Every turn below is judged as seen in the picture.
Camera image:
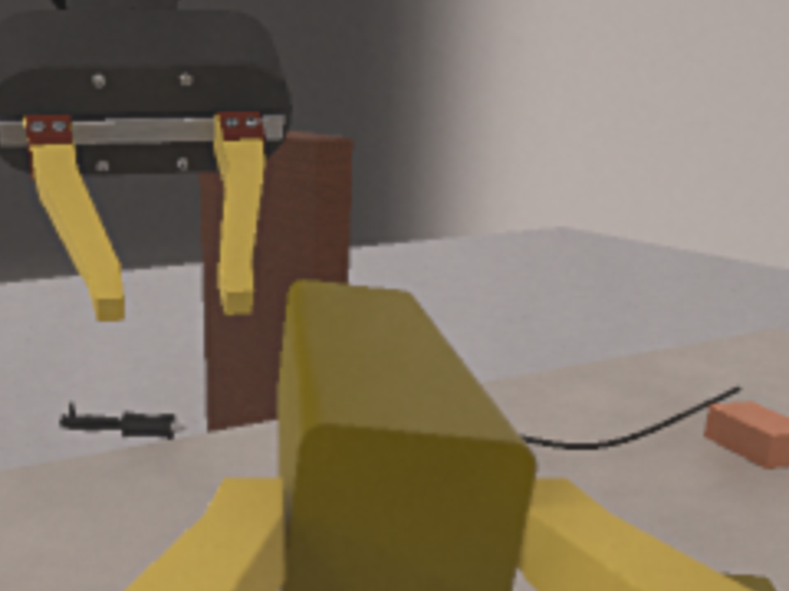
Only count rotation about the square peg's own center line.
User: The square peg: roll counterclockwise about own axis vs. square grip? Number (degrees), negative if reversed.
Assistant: -5.9
